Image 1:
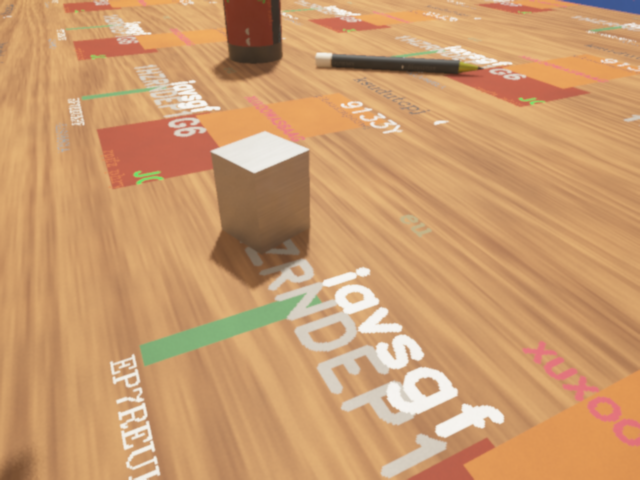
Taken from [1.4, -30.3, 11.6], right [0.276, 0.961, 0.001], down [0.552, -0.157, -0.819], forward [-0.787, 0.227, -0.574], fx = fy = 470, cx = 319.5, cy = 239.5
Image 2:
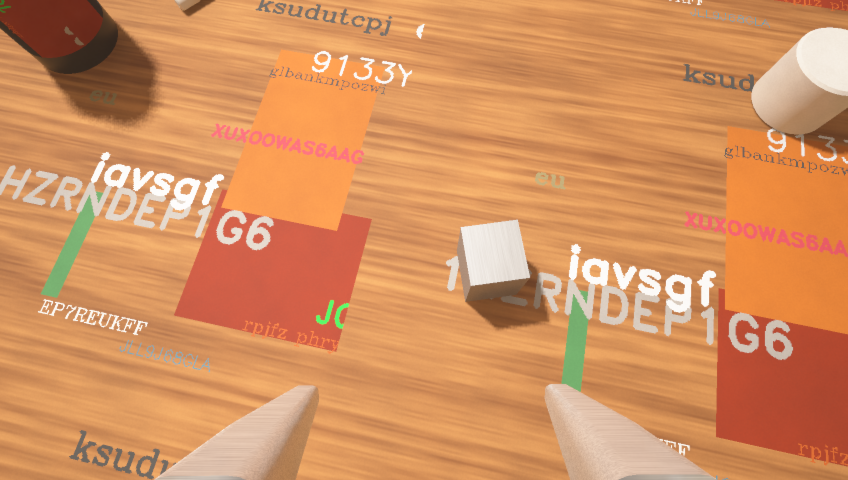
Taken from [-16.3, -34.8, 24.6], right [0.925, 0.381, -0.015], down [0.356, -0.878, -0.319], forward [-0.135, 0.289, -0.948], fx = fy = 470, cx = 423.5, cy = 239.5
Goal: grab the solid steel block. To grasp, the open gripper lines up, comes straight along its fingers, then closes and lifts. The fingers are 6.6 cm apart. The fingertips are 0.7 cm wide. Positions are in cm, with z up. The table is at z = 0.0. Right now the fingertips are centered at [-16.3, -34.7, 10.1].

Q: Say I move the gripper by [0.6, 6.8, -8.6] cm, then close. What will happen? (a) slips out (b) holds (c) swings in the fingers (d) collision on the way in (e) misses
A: b

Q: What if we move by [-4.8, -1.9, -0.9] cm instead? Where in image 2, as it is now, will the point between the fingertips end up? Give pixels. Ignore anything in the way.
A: [267, 390]

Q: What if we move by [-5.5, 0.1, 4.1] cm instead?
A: [207, 292]

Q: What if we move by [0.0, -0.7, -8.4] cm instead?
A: [425, 410]

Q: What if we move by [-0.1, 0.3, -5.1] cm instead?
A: [431, 386]
